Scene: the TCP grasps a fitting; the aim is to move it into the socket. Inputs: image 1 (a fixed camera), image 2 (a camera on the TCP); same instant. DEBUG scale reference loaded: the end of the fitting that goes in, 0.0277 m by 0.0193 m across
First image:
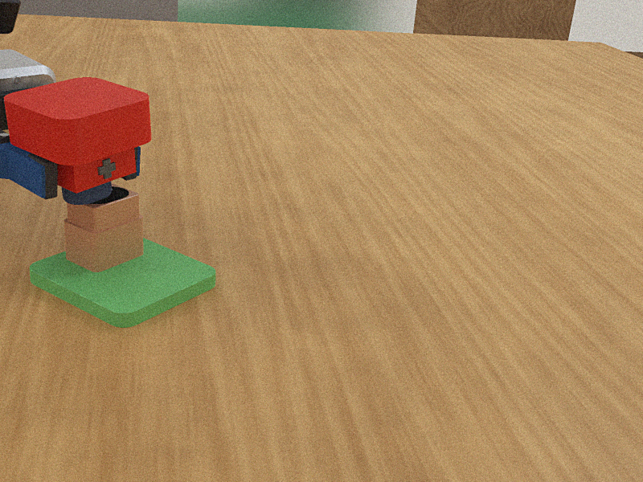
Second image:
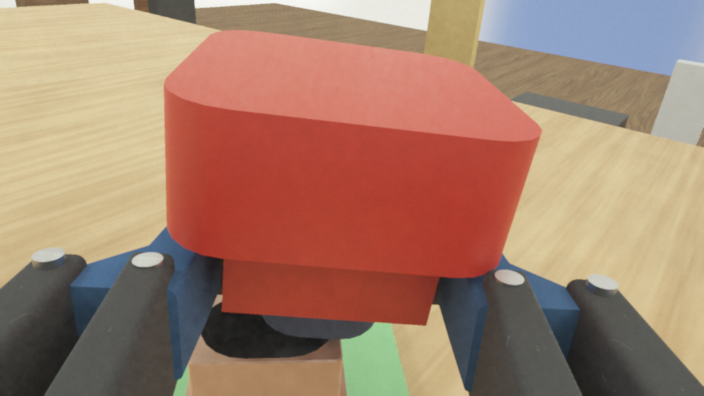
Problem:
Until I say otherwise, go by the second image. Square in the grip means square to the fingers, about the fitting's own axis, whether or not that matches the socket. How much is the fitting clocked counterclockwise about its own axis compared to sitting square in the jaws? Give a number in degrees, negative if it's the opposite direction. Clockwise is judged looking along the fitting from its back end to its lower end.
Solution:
+3
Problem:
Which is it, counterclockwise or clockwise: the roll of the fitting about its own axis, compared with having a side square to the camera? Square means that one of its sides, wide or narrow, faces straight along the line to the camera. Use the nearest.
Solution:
Counterclockwise
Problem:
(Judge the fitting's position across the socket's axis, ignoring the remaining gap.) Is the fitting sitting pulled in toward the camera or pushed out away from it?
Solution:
Pushed out away from the camera, 1.1 mm.
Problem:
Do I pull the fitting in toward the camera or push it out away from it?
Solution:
Pull it in toward the camera, 1.1 mm.
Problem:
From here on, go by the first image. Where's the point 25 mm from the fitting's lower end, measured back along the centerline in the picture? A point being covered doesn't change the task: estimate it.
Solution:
[83, 153]
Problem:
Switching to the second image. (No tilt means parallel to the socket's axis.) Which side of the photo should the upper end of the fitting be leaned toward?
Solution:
The left.
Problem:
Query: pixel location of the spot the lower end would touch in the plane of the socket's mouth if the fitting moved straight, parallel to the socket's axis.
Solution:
[317, 320]
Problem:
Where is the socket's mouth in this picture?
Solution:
[268, 323]
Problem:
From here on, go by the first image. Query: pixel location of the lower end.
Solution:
[87, 195]
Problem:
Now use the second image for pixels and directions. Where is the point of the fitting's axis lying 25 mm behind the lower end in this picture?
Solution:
[331, 218]
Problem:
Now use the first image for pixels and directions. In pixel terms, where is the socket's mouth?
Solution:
[103, 195]
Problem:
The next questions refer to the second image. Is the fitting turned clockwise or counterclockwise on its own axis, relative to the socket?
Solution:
Clockwise
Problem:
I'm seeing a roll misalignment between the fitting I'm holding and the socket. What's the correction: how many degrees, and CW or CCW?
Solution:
2° CCW
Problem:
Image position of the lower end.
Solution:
[318, 310]
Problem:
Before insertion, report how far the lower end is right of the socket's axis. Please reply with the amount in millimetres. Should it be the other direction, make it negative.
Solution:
+11.4
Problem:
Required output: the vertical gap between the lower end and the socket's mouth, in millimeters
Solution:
2.8
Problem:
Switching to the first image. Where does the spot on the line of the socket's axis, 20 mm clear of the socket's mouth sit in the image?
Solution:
[102, 161]
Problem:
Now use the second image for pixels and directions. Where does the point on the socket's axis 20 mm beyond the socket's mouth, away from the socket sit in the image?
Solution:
[268, 251]
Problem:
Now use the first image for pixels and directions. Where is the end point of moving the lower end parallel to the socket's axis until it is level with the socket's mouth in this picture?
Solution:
[88, 200]
